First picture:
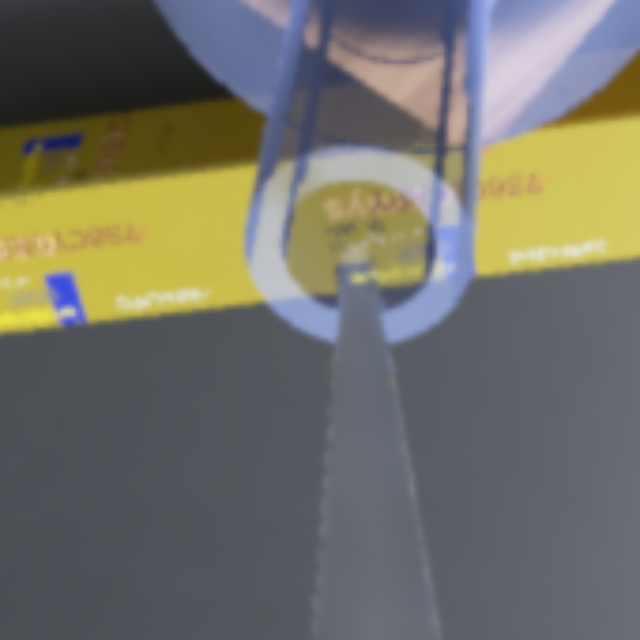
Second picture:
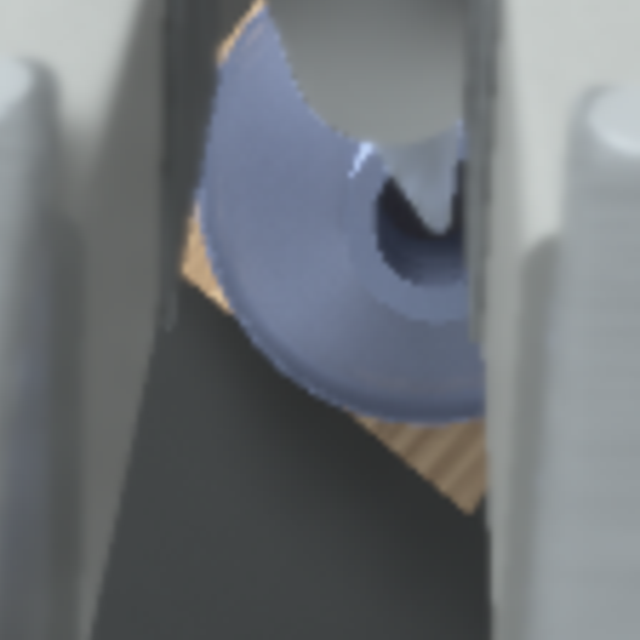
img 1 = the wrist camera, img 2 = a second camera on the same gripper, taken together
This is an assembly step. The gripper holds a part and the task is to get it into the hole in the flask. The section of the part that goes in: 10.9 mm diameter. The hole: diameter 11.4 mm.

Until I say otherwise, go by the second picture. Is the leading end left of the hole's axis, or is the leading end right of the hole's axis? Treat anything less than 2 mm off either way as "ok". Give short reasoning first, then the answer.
Leading end at (437, 220), hole at (436, 220)
Gap along the axis ≈ 0.5 mm
Pushed straight in, it lands at (437, 219)
Its miss has a component of 1.0 px right
Scale that way ≈ 11.14 px/mm
Offset = 1.0 / 11.14 = 0.1 mm
Answer: ok
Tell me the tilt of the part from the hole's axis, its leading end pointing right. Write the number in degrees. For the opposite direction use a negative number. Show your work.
Leading end at (437, 220)
50 mm back along its center line: (387, 18)
If it were straight, that would be at (452, 284)
The difference has a component of 63.4 px left
At about 14.41 px/mm, that's 63.4 / 14.41 = 4.4 mm
Its rear end leans asin(4.4 / 50) = 5° that way, so its leading end points right
Answer: 5
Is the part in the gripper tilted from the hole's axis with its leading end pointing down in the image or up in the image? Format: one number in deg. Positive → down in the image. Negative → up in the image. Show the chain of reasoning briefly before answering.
Leading end at (437, 220)
50 mm back along its center line: (387, 18)
If it were straight, that would be at (452, 284)
The difference has a component of 263.4 px up in the image
At about 15.24 px/mm, that's 263.4 / 15.24 = 17.3 mm
Its rear end leans asin(17.3 / 50) = 20° that way, so its leading end points down in the image
Answer: 20
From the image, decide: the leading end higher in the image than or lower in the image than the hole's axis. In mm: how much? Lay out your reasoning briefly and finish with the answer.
Leading end at (437, 220), hole at (436, 220)
Gap along the axis ≈ 0.5 mm
Pushed straight in, it lands at (437, 219)
Its miss has a component of 1.4 px up in the image
Scale that way ≈ 11.88 px/mm
Offset = 1.4 / 11.88 = 0.1 mm
Answer: 0.1 mm higher
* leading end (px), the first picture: (357, 253)
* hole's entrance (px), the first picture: (358, 248)
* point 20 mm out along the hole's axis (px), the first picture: (337, 405)
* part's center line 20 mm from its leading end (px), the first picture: (368, 483)
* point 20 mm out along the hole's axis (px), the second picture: (441, 242)
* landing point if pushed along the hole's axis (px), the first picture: (357, 250)
